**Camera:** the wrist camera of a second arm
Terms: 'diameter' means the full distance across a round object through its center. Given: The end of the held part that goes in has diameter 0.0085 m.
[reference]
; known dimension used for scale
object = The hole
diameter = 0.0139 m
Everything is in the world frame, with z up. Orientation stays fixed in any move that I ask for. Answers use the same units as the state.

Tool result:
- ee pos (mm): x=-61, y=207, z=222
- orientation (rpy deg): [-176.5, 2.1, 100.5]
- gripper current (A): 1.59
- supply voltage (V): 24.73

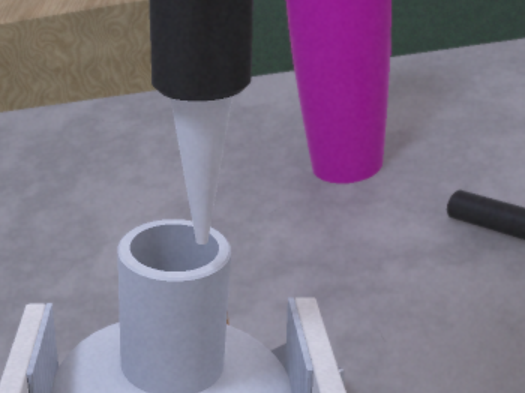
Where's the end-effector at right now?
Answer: x=-61, y=207, z=222

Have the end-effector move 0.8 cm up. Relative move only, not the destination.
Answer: x=0, y=0, z=8
